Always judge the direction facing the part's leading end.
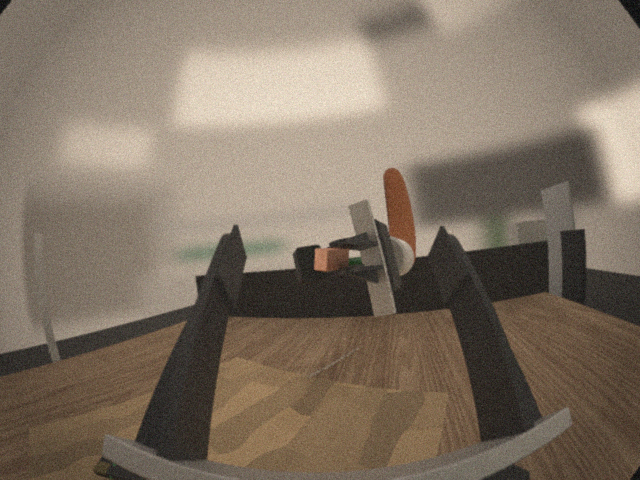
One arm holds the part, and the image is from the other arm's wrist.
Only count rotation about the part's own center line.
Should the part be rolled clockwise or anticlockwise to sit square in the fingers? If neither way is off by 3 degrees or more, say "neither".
Anticlockwise
